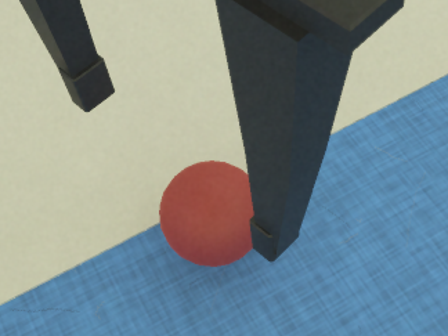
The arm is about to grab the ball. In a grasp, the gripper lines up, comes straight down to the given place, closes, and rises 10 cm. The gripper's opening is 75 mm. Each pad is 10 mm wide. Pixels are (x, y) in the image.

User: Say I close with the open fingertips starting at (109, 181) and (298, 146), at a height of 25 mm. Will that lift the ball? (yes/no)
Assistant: no
